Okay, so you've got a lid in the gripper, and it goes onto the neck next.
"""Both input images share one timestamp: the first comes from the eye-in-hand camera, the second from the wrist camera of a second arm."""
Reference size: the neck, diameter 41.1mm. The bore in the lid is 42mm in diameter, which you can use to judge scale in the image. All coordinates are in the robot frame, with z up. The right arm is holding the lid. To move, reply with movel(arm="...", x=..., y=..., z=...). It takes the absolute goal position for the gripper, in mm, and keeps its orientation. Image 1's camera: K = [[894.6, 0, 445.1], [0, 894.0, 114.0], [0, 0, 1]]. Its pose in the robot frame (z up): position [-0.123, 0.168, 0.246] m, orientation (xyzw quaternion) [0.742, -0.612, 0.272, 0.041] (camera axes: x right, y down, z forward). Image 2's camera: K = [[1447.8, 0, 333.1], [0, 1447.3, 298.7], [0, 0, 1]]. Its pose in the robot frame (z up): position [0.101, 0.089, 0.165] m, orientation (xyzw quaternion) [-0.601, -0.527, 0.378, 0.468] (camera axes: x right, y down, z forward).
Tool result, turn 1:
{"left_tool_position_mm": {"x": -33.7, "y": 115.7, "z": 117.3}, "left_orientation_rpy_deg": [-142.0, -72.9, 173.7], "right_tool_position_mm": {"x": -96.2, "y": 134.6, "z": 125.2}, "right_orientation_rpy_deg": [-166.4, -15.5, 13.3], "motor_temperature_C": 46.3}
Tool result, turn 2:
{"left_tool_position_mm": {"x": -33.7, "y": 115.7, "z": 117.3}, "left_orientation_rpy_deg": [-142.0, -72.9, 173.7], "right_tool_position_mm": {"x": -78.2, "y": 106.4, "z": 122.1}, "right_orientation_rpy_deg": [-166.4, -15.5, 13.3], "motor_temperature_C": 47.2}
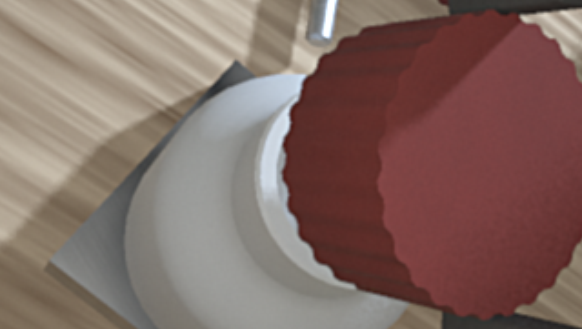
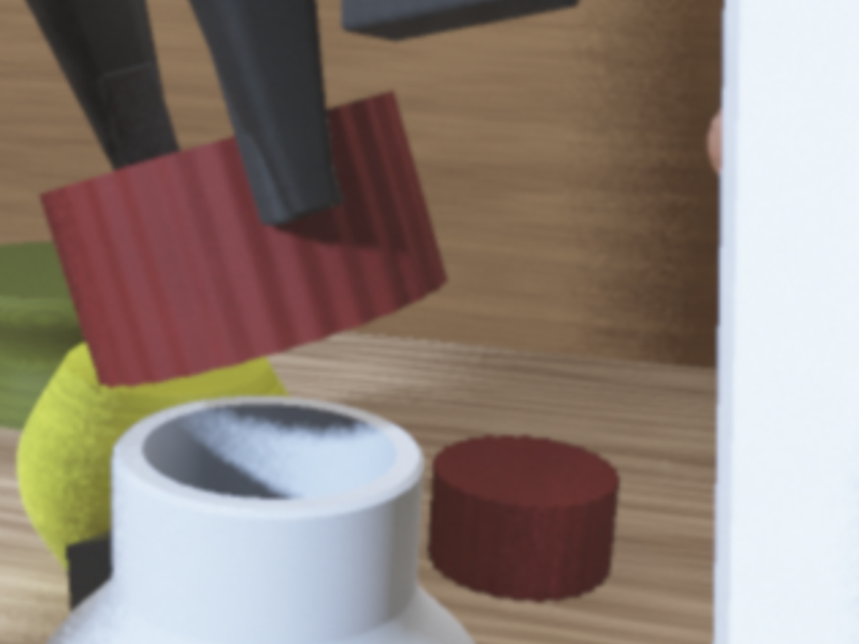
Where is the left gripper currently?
{"x": -33.7, "y": 115.7, "z": 117.3}

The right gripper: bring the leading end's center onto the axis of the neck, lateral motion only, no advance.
movel(arm="right", x=-78.4, y=106.4, z=122.1)
